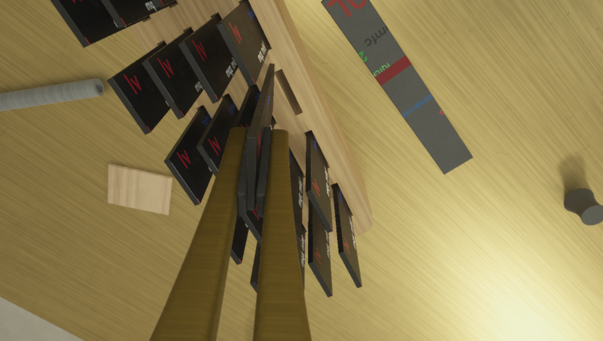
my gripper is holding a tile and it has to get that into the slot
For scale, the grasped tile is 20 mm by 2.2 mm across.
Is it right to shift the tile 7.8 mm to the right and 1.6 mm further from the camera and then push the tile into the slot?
No. Tilt the tile's rear end 3° further from the camera, pivoting on its tip. Roll it 29° anticlockwise, as seen from its rear end. Then make that move, and slide it straight in.
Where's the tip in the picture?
[271, 87]
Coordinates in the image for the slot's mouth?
[288, 92]
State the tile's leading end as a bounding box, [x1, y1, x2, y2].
[268, 63, 274, 109]
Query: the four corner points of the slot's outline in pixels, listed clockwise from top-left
[273, 72], [281, 68], [303, 112], [295, 115]
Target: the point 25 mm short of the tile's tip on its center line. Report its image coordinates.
[267, 104]
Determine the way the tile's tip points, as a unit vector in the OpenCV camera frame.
[-0.01, -0.44, 0.90]
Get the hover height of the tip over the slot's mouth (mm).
2.0
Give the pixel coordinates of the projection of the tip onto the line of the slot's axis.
[288, 94]
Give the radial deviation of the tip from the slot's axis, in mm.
8.0
